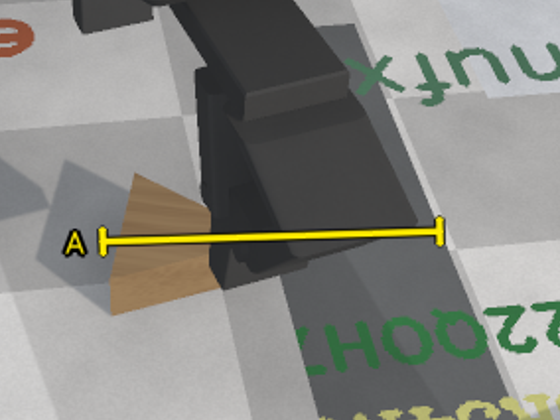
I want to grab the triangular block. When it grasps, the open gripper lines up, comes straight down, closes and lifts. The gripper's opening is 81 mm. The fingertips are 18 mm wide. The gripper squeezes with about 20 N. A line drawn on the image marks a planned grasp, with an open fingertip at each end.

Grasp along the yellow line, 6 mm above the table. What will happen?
It's held firmly, and lifts cleanly.
